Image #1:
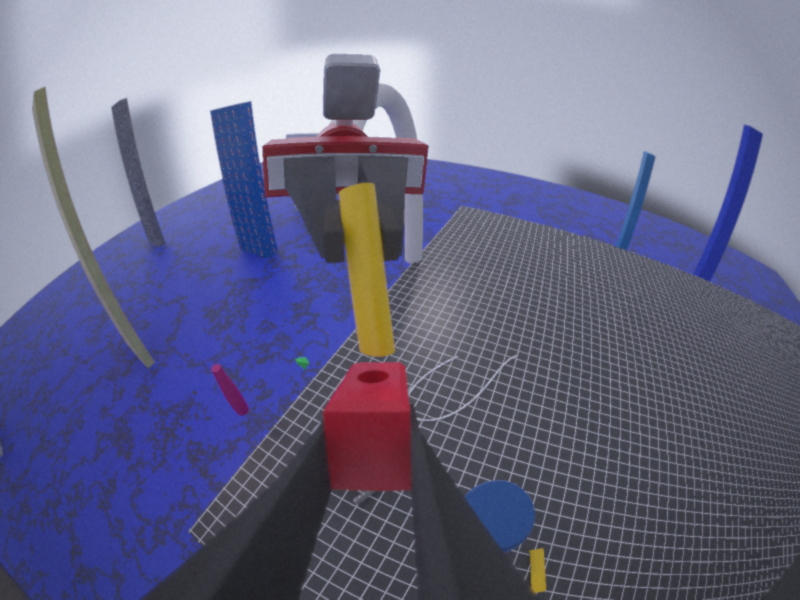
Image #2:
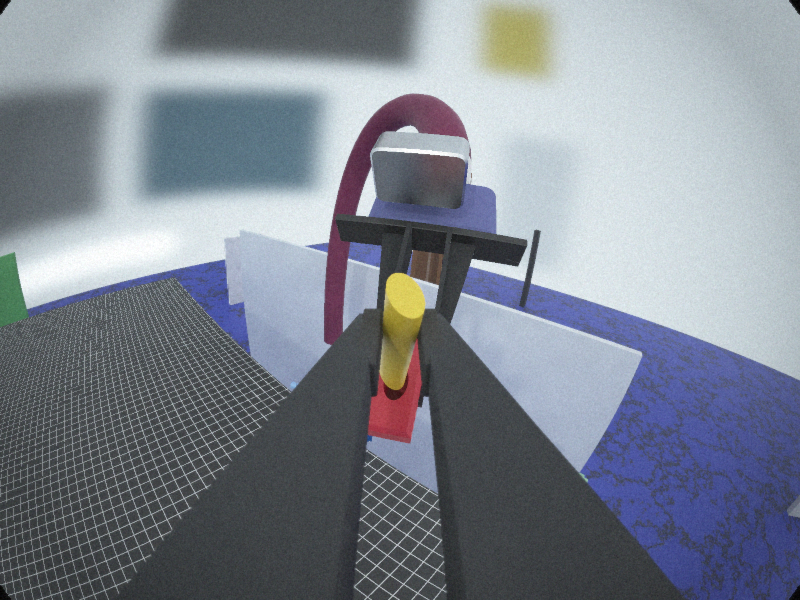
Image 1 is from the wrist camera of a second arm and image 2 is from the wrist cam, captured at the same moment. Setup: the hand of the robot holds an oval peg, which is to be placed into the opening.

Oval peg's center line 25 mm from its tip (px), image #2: [396, 343]
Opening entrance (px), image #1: [373, 376]

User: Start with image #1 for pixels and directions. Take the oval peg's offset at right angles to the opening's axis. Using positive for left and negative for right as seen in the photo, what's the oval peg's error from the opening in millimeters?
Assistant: -2 mm

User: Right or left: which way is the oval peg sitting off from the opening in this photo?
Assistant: right

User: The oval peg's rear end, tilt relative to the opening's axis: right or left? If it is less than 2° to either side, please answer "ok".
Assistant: Left

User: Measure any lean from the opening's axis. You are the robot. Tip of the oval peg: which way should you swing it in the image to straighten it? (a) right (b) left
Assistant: b
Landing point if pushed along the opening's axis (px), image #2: [393, 378]
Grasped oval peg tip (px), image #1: [376, 349]

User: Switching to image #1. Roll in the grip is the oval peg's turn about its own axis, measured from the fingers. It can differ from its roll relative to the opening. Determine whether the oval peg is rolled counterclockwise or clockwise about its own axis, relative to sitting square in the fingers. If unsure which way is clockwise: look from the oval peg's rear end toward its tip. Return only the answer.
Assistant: Counterclockwise
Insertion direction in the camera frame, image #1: [0.02, 1.00, 0.02]
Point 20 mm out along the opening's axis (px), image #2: [393, 367]

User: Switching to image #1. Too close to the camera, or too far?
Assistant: Too close.

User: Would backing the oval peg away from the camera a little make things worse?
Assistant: No

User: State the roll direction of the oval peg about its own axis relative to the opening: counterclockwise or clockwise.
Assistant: Counterclockwise

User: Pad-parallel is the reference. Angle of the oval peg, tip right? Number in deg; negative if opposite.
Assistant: 5

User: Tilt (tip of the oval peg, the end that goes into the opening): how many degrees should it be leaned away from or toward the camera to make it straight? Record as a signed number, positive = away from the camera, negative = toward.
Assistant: -6°

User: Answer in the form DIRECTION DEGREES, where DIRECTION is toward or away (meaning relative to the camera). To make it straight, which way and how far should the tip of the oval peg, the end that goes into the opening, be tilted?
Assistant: toward 6
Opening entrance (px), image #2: [396, 381]
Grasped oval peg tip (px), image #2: [391, 372]
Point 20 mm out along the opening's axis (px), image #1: [371, 318]
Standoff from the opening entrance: 9 mm
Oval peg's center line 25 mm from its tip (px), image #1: [366, 276]
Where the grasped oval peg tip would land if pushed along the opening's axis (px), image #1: [377, 377]
